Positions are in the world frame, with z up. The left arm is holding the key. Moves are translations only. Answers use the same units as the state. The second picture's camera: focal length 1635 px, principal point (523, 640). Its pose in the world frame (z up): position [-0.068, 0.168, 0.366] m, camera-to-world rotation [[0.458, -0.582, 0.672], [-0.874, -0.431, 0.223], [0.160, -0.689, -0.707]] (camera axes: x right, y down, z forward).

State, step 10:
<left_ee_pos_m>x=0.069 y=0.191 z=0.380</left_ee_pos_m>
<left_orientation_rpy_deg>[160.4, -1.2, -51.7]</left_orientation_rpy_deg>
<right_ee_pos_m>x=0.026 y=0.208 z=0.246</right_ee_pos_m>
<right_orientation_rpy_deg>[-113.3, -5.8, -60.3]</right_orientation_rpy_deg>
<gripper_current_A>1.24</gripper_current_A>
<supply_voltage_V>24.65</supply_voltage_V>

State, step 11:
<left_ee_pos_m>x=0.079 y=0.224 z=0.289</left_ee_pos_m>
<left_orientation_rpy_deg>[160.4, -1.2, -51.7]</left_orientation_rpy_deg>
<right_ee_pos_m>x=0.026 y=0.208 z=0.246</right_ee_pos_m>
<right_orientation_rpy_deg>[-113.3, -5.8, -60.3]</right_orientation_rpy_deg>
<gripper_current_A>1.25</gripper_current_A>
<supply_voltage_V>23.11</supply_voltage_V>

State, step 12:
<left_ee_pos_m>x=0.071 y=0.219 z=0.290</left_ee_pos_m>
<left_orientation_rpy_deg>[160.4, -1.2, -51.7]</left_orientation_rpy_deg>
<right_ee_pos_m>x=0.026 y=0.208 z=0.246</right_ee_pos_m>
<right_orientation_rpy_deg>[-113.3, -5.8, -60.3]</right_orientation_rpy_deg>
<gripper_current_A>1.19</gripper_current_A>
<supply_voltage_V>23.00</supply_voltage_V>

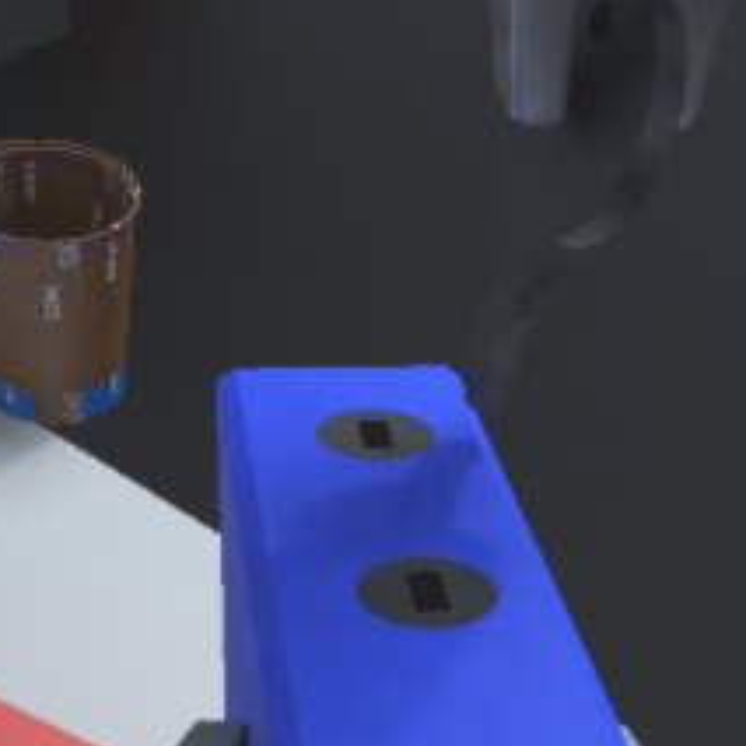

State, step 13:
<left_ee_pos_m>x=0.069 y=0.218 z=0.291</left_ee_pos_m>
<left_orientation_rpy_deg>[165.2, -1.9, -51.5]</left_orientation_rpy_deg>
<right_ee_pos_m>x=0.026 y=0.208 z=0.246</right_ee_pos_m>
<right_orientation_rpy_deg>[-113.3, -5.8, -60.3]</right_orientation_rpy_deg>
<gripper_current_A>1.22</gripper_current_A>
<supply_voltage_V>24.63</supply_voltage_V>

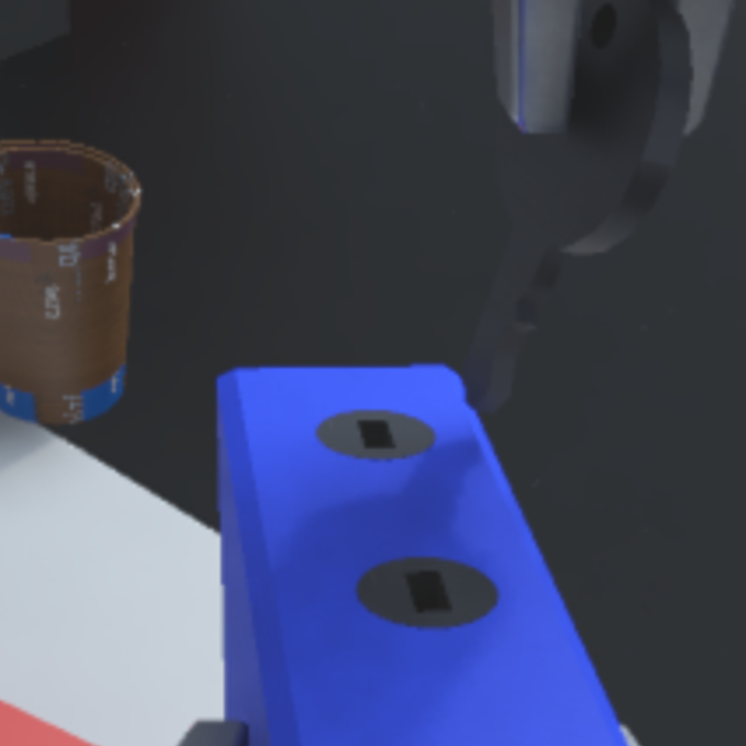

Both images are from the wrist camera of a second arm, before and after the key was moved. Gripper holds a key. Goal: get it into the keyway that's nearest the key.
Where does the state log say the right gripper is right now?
x=0.026 y=0.208 z=0.246

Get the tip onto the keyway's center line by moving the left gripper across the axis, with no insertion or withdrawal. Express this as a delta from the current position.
x=-0.006 y=0.008 z=0.000
